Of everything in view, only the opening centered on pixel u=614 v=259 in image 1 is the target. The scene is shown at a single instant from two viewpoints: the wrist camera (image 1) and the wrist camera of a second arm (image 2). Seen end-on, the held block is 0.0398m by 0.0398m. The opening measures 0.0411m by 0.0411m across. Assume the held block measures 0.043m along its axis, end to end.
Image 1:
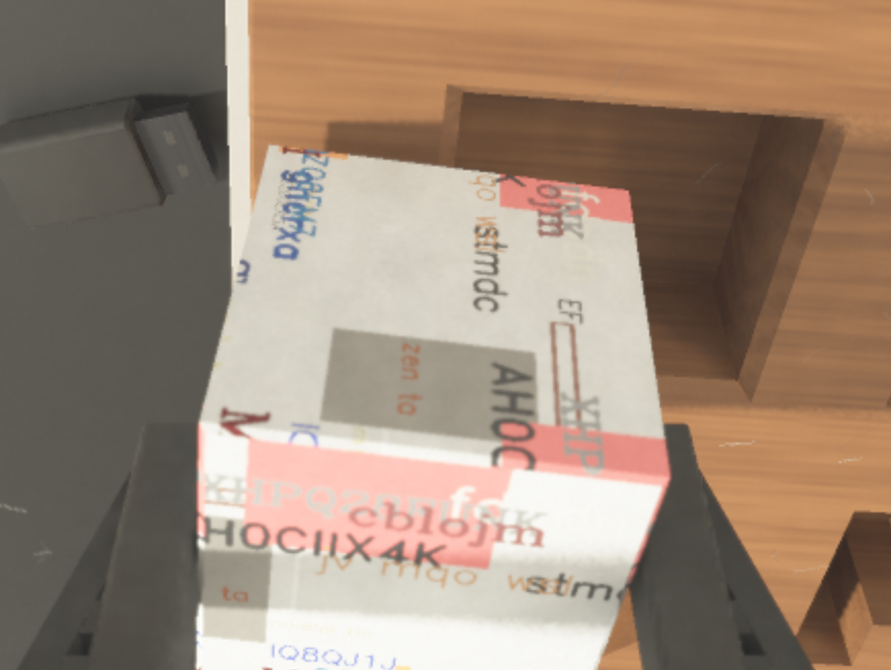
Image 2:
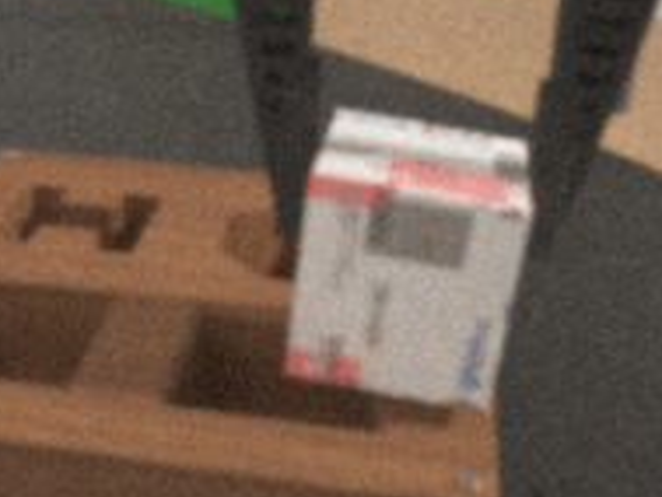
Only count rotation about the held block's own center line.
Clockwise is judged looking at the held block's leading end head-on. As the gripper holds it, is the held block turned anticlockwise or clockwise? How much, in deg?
Anticlockwise, 7°
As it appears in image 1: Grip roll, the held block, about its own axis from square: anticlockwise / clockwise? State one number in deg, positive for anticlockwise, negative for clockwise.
-7
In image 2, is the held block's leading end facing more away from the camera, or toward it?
Away
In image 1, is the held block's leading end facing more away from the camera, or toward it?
Away
